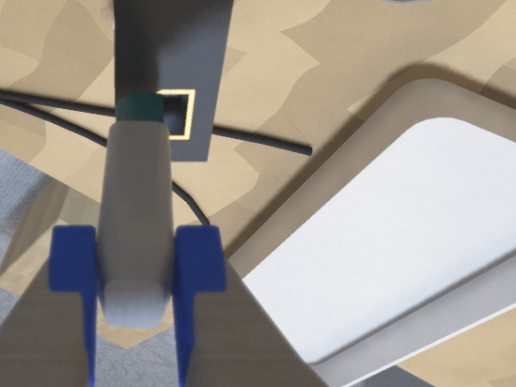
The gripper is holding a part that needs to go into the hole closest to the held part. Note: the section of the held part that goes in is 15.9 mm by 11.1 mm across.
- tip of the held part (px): (139, 117)
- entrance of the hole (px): (166, 115)
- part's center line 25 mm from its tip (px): (137, 189)
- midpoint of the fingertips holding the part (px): (134, 250)
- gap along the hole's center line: 7 mm
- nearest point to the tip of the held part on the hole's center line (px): (168, 134)
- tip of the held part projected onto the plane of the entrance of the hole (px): (138, 98)
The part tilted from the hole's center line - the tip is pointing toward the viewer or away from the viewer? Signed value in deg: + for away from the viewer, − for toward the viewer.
+7
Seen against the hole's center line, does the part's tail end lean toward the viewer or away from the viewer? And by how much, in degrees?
7 deg toward
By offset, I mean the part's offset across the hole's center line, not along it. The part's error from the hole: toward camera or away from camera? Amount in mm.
Toward camera, 7 mm.
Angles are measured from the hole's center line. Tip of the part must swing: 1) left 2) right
1
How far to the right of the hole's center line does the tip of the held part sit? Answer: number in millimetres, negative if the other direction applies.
-7
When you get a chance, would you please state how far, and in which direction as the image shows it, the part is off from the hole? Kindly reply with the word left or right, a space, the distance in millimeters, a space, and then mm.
left 7 mm
